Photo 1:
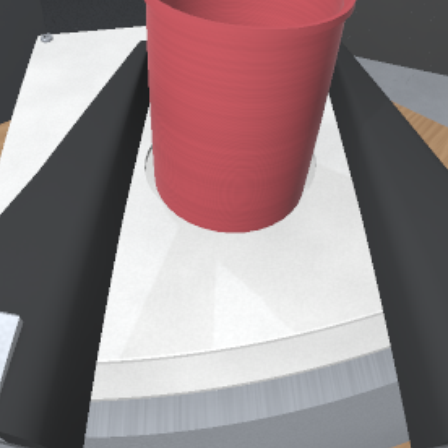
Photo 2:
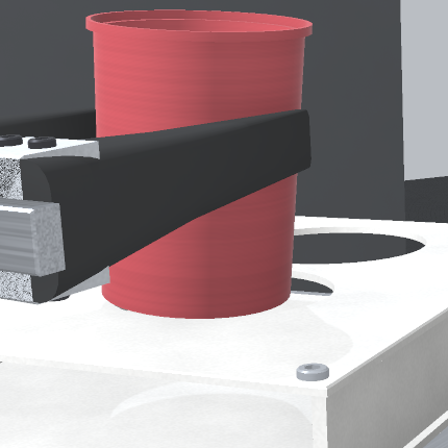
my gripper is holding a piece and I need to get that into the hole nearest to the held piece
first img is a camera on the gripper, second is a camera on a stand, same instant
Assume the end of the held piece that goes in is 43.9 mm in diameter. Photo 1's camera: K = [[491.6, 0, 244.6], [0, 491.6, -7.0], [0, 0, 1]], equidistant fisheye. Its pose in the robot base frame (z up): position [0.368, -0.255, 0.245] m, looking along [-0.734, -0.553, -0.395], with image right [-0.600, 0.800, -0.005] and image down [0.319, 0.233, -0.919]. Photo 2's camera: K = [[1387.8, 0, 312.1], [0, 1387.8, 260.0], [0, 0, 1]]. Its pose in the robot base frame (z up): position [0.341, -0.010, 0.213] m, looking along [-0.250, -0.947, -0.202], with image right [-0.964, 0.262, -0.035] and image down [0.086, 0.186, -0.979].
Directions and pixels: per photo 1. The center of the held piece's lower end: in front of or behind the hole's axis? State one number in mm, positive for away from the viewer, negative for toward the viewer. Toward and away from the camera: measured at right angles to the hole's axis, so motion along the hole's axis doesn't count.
-9

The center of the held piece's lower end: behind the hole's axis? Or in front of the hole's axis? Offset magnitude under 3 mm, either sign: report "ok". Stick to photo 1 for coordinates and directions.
In front

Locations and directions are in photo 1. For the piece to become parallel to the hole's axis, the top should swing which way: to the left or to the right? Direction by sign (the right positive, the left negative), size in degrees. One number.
-5
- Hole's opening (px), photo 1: (230, 159)
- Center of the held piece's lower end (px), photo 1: (229, 175)
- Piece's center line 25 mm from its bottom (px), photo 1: (236, 109)
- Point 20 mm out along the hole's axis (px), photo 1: (228, 109)
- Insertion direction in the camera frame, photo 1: [0.00, 0.92, 0.40]
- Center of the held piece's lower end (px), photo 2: (196, 290)
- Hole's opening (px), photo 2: (223, 291)
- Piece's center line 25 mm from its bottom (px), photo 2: (197, 185)
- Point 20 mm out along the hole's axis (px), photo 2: (219, 208)
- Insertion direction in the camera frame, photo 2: [0.04, 0.98, 0.20]
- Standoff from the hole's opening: 2 mm
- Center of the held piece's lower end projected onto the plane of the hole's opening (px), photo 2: (197, 299)
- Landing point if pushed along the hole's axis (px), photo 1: (229, 180)

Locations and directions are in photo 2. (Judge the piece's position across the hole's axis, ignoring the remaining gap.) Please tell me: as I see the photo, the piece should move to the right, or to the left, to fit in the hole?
To the right

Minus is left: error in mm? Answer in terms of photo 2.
-6 mm
